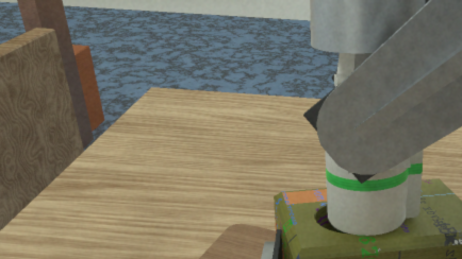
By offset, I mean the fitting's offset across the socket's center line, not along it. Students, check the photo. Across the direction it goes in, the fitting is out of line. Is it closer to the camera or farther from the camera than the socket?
Closer
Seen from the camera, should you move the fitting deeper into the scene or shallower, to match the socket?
Deeper
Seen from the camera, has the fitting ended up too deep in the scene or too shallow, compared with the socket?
Too shallow
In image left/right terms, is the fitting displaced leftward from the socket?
No
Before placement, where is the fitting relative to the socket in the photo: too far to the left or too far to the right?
It's too far to the right.
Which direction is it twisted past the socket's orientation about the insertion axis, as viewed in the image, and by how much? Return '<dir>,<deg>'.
clockwise,3
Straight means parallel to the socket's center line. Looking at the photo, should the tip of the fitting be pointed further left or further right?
It should be pointed further left.
